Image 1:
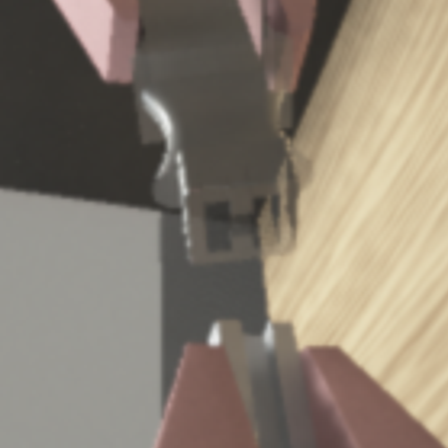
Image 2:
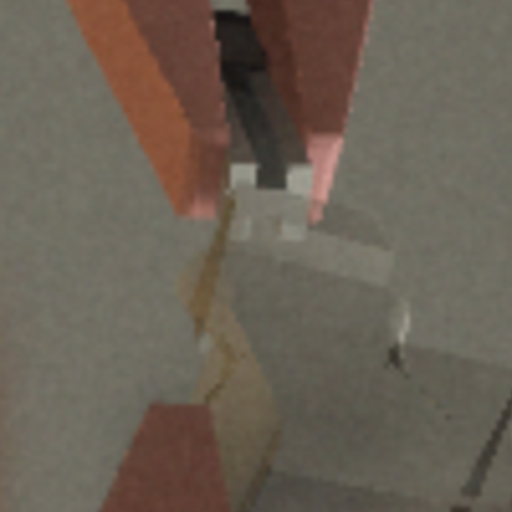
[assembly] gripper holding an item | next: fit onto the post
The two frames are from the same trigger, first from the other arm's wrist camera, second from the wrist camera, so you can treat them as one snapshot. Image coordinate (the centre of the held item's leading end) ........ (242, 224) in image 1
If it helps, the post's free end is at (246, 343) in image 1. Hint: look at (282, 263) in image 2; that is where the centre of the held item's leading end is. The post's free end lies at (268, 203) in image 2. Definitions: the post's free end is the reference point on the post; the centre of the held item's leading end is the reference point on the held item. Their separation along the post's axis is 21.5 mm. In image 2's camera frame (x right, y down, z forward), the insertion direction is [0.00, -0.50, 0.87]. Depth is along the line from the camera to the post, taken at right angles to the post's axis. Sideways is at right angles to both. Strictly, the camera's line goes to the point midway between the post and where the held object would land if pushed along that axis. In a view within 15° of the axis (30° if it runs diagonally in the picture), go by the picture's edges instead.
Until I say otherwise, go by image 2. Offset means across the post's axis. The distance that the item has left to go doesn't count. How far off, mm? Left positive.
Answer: 1 mm
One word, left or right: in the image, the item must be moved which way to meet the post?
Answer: right
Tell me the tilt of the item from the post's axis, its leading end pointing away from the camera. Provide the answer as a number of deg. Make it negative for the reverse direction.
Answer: 0
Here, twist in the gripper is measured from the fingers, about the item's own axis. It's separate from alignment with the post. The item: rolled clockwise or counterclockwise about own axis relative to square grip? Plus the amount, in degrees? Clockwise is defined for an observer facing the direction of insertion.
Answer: Clockwise, 13°
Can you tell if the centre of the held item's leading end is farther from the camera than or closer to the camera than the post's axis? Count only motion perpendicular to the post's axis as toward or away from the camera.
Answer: Closer
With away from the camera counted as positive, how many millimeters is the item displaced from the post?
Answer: -3 mm
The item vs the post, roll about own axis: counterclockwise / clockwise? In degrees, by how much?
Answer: Clockwise, 13°
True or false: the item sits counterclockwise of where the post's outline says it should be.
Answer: False.
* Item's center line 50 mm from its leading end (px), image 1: (204, 48)
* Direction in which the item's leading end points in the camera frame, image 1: [-0.01, 0.79, -0.62]
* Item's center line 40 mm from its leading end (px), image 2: (350, 466)
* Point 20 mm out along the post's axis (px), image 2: (294, 273)
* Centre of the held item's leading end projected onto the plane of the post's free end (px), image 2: (255, 188)
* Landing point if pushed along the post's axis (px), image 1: (263, 335)
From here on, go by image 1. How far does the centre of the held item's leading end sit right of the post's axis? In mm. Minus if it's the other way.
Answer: 3
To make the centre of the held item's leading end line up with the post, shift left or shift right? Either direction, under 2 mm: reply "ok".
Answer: Left
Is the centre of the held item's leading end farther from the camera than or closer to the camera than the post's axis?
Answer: Closer
